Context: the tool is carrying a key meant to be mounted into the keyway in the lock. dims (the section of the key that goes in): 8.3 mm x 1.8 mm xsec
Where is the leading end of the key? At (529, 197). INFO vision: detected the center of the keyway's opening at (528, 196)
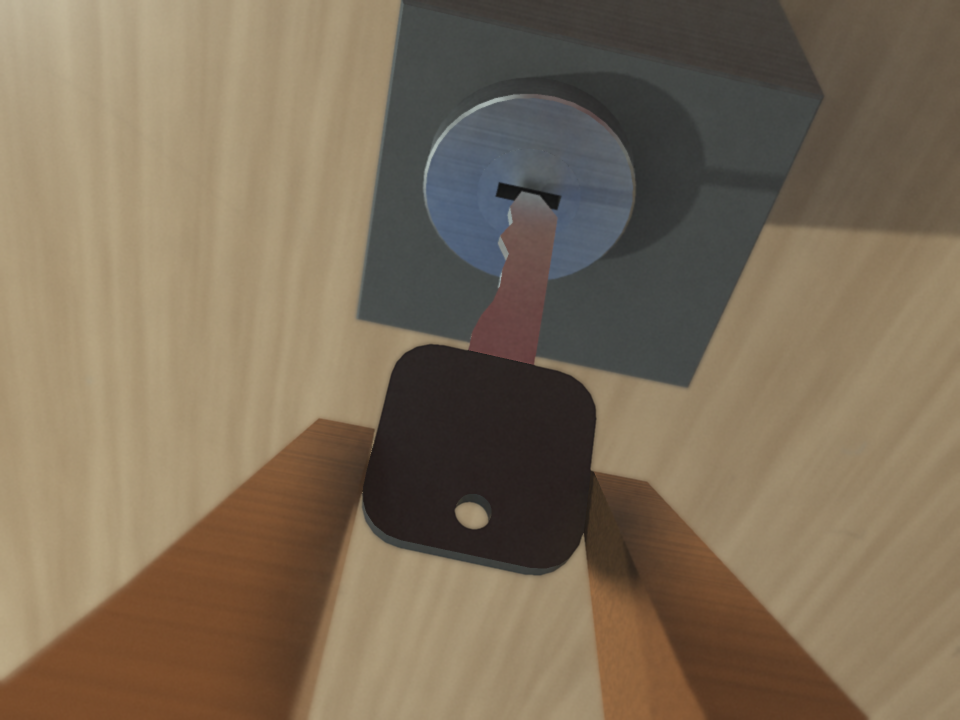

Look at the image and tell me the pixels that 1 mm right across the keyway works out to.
7.3
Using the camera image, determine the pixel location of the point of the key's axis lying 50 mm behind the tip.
(466, 547)
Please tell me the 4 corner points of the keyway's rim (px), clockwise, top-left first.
(498, 181), (561, 195), (557, 210), (495, 196)
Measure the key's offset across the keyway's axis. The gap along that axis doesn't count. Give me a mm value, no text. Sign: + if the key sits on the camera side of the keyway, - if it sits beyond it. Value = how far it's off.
0.7
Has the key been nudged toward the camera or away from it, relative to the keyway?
Toward it
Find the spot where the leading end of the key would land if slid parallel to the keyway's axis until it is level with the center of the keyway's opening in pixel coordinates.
(529, 191)
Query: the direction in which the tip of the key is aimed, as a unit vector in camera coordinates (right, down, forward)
[0.16, -0.85, 0.50]
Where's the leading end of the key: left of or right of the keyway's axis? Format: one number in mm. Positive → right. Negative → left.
0.2
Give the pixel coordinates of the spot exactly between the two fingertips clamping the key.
(479, 466)
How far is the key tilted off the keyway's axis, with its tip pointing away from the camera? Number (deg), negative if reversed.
-20
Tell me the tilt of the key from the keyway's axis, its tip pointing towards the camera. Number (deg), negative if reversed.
20
